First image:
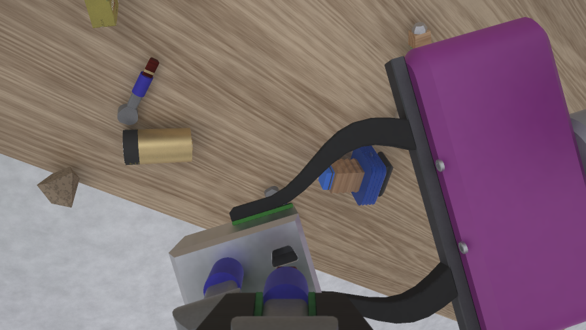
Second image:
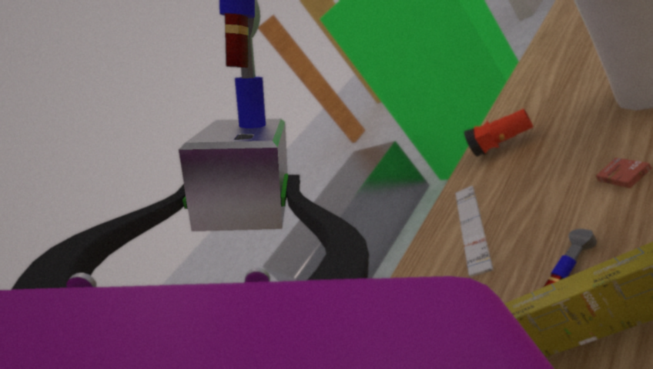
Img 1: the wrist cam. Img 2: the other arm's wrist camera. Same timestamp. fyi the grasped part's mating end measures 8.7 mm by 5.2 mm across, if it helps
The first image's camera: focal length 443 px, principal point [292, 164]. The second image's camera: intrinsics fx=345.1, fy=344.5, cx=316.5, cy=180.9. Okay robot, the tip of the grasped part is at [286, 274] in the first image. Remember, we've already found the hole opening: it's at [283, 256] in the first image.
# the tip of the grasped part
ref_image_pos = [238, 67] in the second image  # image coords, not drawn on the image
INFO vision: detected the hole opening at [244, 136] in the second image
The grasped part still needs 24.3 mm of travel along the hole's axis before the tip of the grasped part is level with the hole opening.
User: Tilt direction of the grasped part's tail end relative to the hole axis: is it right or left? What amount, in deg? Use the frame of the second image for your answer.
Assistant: right, 4°

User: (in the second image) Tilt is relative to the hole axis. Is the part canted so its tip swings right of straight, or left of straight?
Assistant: Left

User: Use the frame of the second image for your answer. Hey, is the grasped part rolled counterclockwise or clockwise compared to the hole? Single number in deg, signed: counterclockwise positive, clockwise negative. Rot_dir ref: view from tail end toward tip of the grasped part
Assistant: -17

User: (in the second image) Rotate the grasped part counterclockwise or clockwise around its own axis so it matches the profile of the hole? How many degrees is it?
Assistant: counterclockwise, 17°
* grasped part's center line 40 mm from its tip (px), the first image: [285, 315]
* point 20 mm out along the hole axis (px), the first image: [286, 270]
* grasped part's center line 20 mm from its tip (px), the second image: [237, 3]
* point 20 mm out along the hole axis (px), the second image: [239, 80]
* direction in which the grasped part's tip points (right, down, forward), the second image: [-0.06, 0.95, 0.31]
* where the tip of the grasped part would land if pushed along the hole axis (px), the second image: [244, 136]
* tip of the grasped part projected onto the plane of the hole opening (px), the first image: [283, 256]
